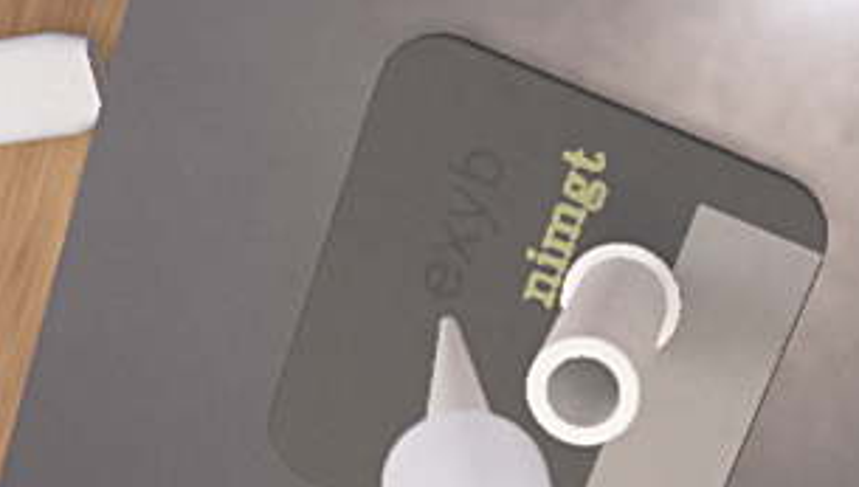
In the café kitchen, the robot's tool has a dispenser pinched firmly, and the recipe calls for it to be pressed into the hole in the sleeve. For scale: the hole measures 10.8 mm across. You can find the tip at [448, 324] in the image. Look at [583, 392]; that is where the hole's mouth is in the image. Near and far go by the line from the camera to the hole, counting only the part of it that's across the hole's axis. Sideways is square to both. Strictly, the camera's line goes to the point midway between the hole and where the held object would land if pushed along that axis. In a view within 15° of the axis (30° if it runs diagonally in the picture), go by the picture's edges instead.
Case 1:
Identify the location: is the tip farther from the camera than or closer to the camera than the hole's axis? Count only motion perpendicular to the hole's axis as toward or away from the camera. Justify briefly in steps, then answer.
Tip at [448, 324], hole at [583, 392]
Gap along the axis ≈ 36.5 mm
Pushed straight in, it lands at [500, 256]
Its miss has a component of 77.3 px closer to the camera
Scale that way ≈ 6.87 px/mm
Offset = 77.3 / 6.87 = 11.3 mm
Answer: closer
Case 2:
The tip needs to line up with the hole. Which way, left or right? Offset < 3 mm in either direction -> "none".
right
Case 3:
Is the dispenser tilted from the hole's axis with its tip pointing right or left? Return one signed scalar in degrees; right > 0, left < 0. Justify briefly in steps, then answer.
Tip at [448, 324]
30 mm back along its center line: [457, 409]
If it were straight, that would be at [391, 399]
The difference has a component of 62.5 px right
At about 10.03 px/mm, that's 62.5 / 10.03 = 6.2 mm
Its tail end leans asin(6.2 / 30) = 12° that way, so its tip points left
Answer: -12
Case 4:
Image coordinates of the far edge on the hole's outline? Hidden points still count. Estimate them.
[565, 423]
